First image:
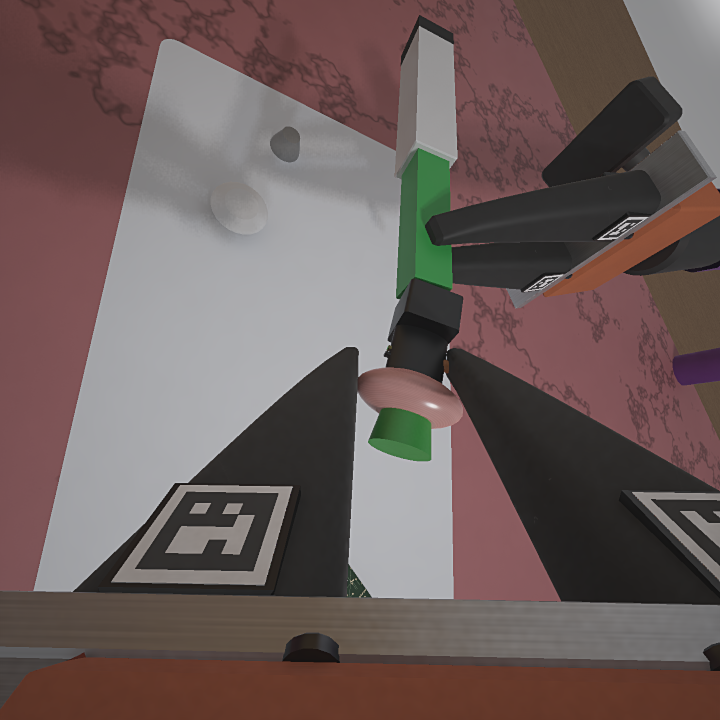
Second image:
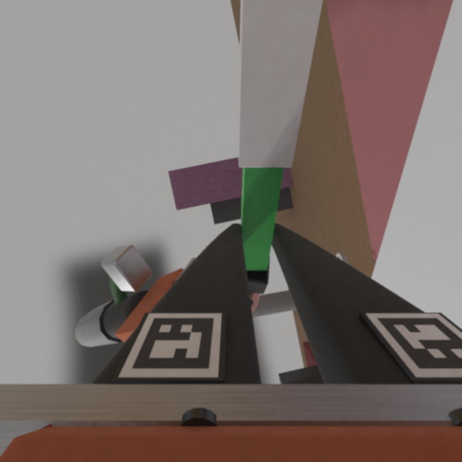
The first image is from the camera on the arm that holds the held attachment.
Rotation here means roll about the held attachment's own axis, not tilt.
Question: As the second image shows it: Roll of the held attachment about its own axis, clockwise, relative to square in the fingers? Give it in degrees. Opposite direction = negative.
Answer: -15
